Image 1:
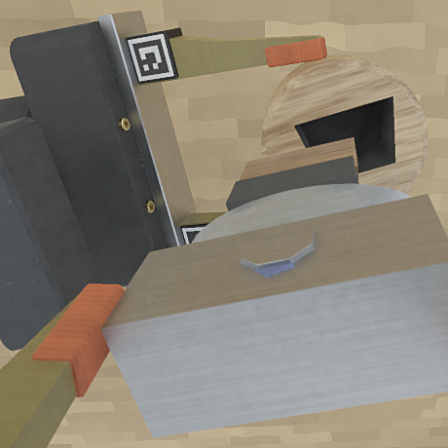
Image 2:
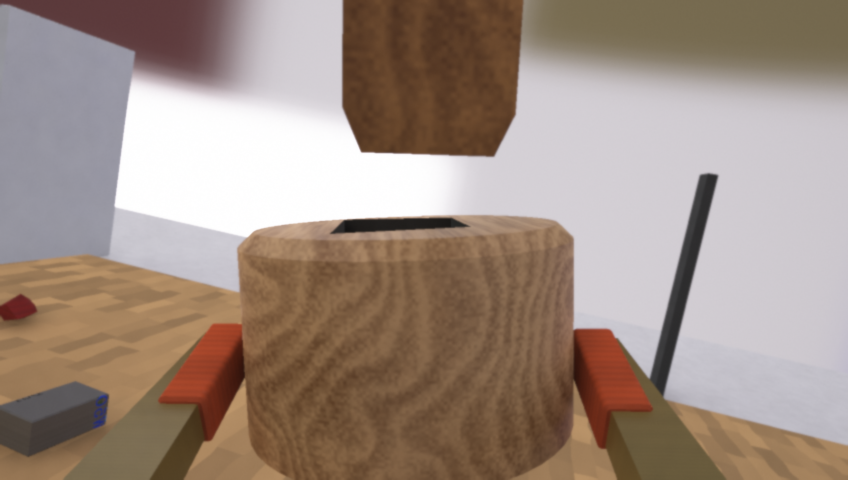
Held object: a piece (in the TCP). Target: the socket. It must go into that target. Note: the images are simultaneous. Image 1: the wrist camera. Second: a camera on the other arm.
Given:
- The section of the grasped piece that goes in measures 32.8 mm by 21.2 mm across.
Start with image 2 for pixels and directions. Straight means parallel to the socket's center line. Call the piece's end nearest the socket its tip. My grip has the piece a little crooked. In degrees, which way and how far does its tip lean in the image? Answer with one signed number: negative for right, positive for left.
3°
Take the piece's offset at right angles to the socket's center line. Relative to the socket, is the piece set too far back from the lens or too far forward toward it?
Too far forward toward the lens, 16.1 mm.
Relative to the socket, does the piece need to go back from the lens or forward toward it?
Back from the lens, 16.1 mm.
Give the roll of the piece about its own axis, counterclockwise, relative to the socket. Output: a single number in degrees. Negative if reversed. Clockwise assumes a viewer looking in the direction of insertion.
-2
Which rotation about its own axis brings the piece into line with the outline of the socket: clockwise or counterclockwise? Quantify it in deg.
Counterclockwise, 2°
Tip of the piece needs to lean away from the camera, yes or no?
No
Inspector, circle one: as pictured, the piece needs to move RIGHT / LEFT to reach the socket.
Left
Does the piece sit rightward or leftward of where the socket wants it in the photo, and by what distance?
Rightward, 4.5 mm
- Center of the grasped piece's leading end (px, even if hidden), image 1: (309, 175)
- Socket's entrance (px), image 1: (351, 142)
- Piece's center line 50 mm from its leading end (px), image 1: (301, 250)
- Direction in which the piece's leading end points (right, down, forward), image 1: [0.04, -0.41, 0.91]
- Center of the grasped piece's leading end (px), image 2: (425, 151)
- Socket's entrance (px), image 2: (399, 223)
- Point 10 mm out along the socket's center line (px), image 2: (397, 167)
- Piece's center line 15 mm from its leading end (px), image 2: (429, 45)
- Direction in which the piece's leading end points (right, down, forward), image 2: [-0.04, 0.98, 0.19]
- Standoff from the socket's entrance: 11.7 mm
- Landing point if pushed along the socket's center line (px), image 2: (427, 230)
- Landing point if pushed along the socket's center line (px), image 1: (307, 166)
